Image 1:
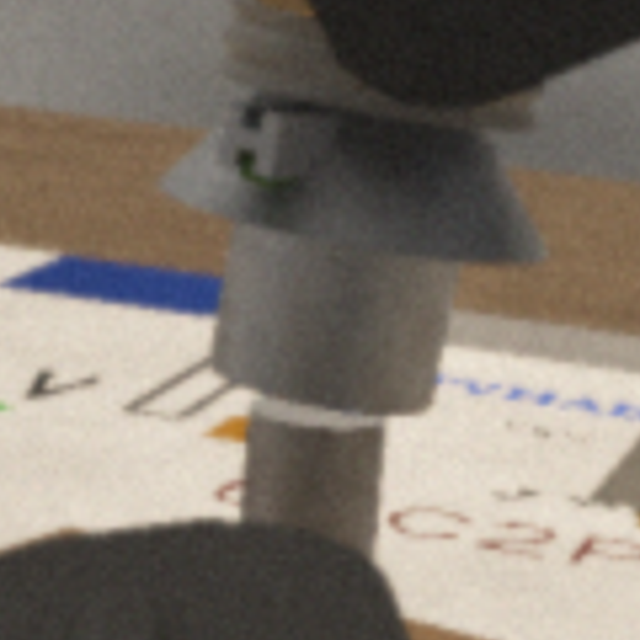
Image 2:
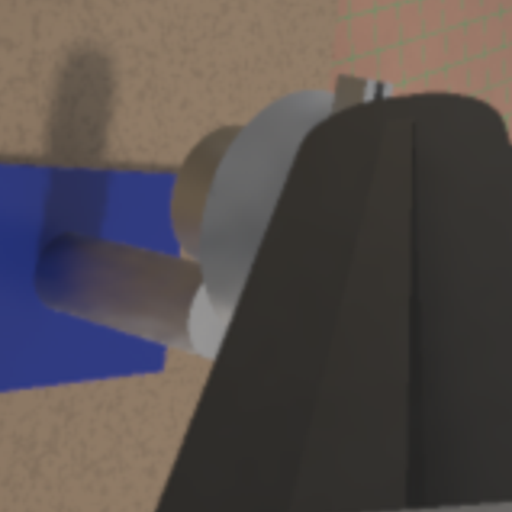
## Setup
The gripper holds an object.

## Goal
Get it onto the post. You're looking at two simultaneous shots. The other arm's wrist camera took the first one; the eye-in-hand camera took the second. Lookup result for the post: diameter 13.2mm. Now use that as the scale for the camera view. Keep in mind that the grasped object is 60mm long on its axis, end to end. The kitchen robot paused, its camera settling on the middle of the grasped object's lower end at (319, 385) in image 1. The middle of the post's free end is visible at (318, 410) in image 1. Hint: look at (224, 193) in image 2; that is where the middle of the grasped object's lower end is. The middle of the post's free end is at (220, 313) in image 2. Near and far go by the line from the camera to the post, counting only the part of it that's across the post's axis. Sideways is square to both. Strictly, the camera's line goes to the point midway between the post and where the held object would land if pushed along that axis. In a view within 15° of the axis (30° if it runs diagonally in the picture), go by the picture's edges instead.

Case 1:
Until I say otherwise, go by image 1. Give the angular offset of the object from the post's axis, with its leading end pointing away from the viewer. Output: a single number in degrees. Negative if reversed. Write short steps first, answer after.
If it were straight, the object would be seen about 77° from end-on
It's seen about 79° from end-on
Its rear end leans 79 - 77 = 2° away from the viewer, so its leading end points toward the viewer
So: -2

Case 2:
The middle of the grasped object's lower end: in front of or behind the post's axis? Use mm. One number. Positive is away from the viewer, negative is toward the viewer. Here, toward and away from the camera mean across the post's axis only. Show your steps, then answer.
Image 1: leading end at (319, 385), post at (318, 410)
Image 2: leading end at (224, 193), post at (220, 313)
Let g be the gap along the axis, d the offset away from image 1's camera, and s the offset to the right in image 1
s ≈ -0.1 mm
In image 1 it looks 2.2 mm out along the axis: 0.97 g + 0.24 d = 2.2
In image 2 it looks -15.9 mm across the axis (down is positive): 0.74 d + 0.67 s = -15.9
Solving: g = 7.6 mm, d = -21.4 mm
So: -21.4

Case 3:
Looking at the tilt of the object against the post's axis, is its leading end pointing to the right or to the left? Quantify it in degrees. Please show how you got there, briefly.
Leading end at (319, 385)
20 mm back along its center line: (361, 163)
If it were straight, that would be at (338, 161)
The difference has a component of 22.9 px to the right
At about 11.65 px/mm, that's 22.9 / 11.65 = 2.0 mm
Its rear end leans asin(2.0 / 20) = 6° that way, so its leading end points to the left
So: left, 6 degrees
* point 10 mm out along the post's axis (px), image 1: (327, 307)
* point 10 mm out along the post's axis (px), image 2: (269, 327)
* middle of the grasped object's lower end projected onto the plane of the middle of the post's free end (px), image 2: (188, 187)
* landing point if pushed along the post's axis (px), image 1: (312, 467)

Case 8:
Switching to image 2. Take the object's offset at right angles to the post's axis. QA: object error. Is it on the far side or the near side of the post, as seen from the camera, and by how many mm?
Near side, 13.4 mm
